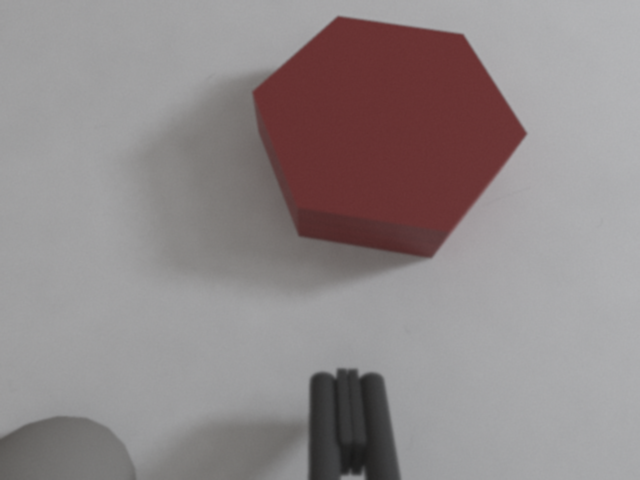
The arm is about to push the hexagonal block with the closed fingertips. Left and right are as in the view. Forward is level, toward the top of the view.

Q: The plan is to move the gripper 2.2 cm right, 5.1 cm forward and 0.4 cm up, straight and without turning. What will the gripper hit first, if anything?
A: The hexagonal block

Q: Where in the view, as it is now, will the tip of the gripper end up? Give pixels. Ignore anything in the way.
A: [422, 192]

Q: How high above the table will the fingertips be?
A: 1.5 cm
